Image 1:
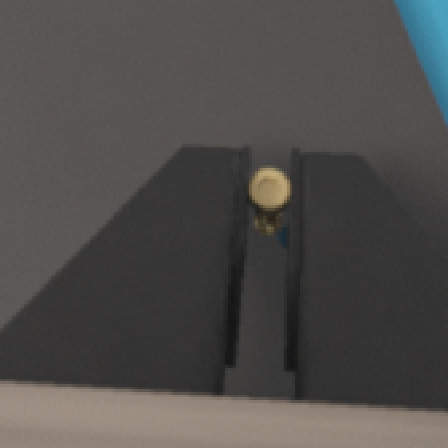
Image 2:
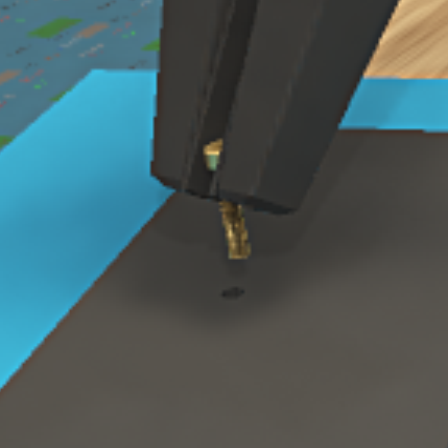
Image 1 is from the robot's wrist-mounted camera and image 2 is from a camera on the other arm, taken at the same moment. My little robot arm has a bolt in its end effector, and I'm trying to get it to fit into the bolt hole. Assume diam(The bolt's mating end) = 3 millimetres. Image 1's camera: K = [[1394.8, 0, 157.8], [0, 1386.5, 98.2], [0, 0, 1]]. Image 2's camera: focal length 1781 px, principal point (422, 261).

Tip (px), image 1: (267, 222)
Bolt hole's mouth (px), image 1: (291, 236)
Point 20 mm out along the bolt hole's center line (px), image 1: (288, 205)
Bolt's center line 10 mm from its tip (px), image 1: (268, 203)
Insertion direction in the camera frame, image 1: [0.11, 0.26, 0.96]
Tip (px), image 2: (240, 254)
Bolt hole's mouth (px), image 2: (233, 292)
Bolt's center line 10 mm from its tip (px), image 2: (228, 191)
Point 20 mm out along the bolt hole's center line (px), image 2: (217, 167)
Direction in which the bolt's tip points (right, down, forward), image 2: [0.12, 0.89, 0.44]
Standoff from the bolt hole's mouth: 7 mm
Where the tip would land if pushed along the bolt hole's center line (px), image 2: (245, 298)
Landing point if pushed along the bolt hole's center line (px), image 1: (269, 232)
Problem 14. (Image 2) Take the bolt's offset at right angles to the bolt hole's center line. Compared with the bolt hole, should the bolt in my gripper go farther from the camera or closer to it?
It should go farther from the camera.
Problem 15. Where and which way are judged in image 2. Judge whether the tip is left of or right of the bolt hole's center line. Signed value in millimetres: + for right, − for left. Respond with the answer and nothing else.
2
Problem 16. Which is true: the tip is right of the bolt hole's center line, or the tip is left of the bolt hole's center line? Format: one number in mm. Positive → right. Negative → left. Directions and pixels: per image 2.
2
